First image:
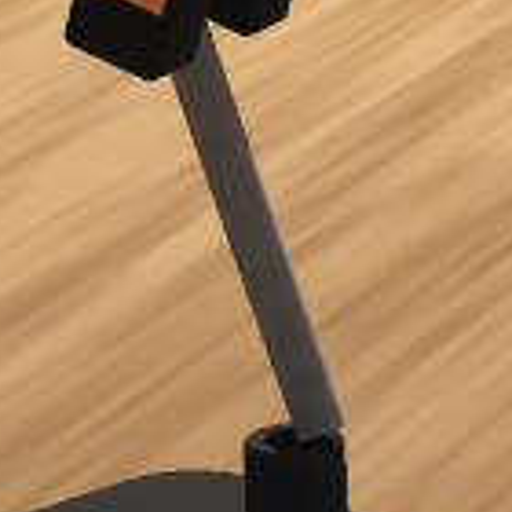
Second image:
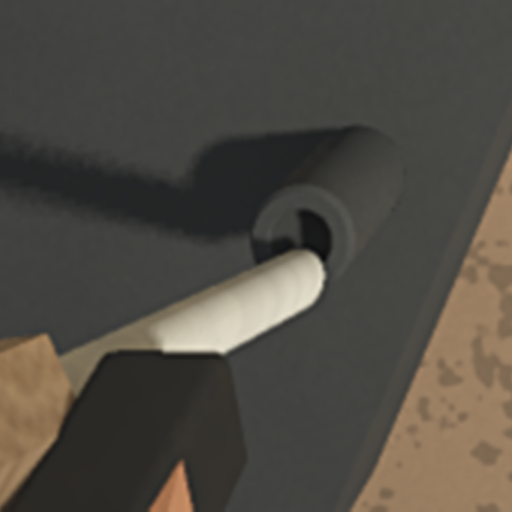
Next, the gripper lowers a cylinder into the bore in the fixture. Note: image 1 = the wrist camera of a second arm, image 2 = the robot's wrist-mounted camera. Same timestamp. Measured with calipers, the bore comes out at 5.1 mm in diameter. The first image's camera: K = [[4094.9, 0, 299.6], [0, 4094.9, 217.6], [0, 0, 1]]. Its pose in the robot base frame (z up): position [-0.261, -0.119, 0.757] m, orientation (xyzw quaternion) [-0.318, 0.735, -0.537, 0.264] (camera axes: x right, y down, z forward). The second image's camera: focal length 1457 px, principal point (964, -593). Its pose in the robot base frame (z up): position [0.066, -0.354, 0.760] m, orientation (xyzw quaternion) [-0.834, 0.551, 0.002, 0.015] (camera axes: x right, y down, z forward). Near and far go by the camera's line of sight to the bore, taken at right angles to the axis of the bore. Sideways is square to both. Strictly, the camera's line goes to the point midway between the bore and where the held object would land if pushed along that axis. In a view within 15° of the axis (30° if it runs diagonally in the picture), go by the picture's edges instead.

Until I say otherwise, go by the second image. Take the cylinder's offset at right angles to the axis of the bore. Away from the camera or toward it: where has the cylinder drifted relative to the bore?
Away from it

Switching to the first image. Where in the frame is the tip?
(322, 431)

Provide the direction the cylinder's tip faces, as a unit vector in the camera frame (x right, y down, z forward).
[0.33, 0.94, 0.11]

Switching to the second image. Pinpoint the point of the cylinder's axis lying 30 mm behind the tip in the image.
(86, 386)

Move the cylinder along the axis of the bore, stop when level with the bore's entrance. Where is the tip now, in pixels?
(300, 274)

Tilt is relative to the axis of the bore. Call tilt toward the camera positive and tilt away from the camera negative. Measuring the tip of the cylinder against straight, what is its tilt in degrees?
-16°

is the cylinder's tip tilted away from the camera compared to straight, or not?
yes

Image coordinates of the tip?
(295, 280)

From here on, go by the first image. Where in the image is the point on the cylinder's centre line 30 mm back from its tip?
(203, 91)

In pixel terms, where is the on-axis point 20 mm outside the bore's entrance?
(282, 208)

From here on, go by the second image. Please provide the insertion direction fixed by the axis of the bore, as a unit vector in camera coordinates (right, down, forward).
[0.02, 0.02, 1.00]

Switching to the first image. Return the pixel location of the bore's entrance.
(293, 437)

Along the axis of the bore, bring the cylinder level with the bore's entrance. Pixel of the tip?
(322, 440)

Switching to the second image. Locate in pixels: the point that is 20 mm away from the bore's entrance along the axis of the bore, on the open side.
(157, 405)

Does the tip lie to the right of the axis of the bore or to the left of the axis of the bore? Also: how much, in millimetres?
right, 1.8 mm

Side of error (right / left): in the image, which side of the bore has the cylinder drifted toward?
Right

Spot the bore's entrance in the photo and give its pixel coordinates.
(300, 241)

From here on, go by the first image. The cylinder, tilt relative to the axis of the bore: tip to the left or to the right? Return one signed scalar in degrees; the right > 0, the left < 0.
+16
